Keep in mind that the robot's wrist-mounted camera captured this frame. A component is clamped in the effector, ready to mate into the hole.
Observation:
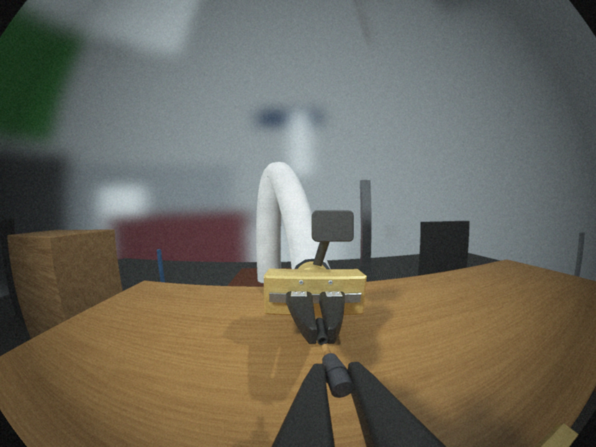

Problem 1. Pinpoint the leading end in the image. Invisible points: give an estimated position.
[324, 346]
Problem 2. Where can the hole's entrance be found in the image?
[322, 341]
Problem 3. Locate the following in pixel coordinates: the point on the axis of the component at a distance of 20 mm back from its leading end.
[331, 363]
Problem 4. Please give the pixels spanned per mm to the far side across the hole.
1.1
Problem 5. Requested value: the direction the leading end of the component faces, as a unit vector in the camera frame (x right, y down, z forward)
[-0.11, -0.03, 0.99]
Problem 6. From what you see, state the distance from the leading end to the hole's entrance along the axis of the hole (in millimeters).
15
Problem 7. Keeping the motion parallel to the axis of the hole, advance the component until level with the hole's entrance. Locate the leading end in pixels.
[322, 336]
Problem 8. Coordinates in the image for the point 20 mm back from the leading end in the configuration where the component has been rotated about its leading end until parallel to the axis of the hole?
[327, 363]
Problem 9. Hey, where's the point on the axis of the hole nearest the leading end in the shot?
[324, 351]
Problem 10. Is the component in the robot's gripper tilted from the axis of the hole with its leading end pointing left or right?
left
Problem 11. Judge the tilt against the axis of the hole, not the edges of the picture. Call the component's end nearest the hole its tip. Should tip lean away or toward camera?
away
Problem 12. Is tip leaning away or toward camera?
toward
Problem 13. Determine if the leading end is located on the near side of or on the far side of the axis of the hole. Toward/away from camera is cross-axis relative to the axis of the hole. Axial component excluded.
near side
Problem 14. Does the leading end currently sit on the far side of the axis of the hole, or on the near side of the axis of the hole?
near side
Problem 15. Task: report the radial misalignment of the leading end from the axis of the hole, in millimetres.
4
